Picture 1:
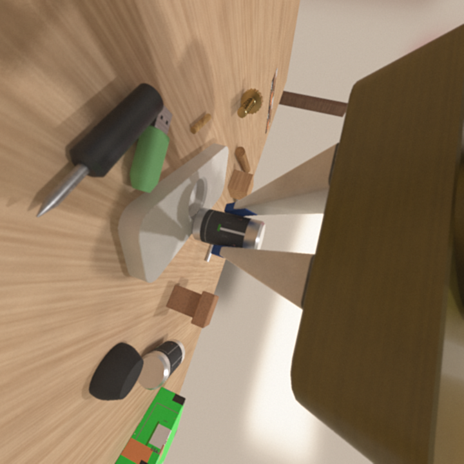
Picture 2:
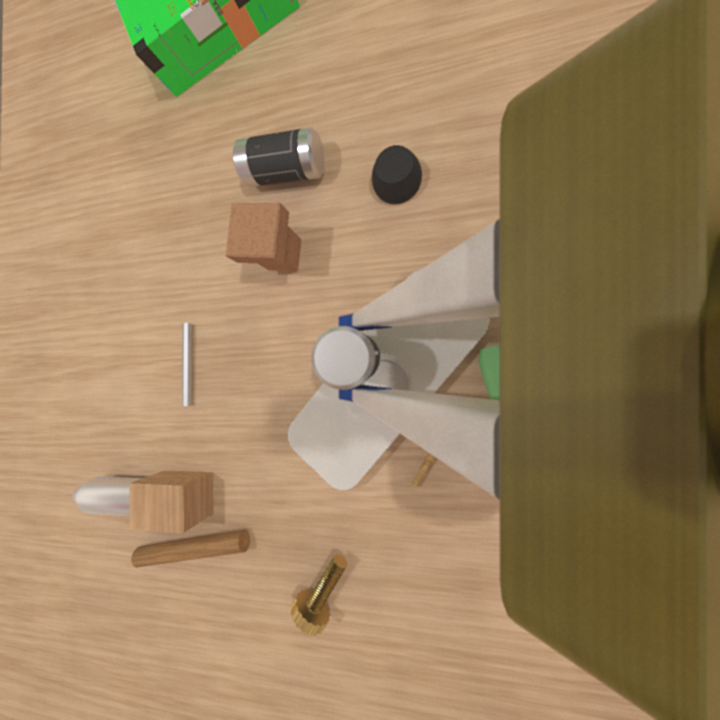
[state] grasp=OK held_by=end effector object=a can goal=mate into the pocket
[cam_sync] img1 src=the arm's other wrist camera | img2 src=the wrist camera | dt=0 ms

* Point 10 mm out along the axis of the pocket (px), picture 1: (210, 202)
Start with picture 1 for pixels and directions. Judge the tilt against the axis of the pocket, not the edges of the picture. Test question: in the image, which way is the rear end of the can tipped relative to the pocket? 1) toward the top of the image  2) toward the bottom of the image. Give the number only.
1
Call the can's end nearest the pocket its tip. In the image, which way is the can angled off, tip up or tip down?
Tip down
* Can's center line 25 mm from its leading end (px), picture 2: (351, 357)
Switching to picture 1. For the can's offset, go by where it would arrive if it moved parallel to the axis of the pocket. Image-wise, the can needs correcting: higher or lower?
Higher
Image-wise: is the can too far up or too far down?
Too far down
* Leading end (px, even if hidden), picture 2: (357, 357)
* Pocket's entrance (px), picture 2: (382, 385)
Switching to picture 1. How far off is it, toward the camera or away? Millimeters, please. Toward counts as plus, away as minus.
-11 mm
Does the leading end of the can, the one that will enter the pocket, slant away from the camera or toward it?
away
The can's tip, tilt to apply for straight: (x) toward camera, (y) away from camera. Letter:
x
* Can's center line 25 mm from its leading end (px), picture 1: (226, 230)
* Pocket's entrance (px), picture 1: (198, 198)
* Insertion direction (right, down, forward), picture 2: [0.24, 0.04, 0.97]
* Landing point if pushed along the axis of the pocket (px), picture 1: (195, 222)
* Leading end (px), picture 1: (198, 223)
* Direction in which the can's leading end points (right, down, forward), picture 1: [-0.94, -0.24, 0.26]
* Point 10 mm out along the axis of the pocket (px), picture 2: (379, 386)
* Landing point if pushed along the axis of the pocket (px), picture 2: (358, 357)
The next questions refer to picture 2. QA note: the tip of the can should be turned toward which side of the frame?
Right
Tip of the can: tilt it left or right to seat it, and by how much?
Right by 6°
